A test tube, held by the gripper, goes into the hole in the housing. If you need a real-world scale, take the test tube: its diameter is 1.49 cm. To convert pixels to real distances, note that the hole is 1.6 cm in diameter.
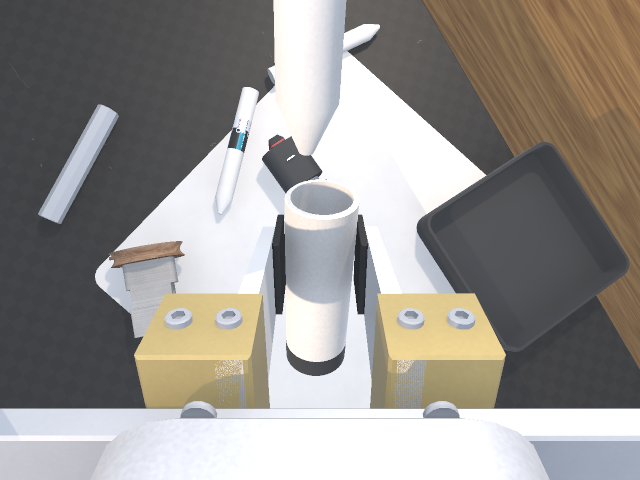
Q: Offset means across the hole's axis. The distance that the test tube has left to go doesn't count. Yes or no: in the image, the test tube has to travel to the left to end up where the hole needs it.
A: No

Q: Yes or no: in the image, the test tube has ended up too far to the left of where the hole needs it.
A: Yes

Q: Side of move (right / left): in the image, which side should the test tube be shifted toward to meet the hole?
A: Right

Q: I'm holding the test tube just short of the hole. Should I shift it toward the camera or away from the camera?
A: I should shift it toward the camera.

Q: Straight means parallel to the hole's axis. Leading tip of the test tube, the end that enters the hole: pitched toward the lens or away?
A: Away

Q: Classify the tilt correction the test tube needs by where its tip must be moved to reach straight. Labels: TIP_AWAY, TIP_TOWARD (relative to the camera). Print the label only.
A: TIP_TOWARD
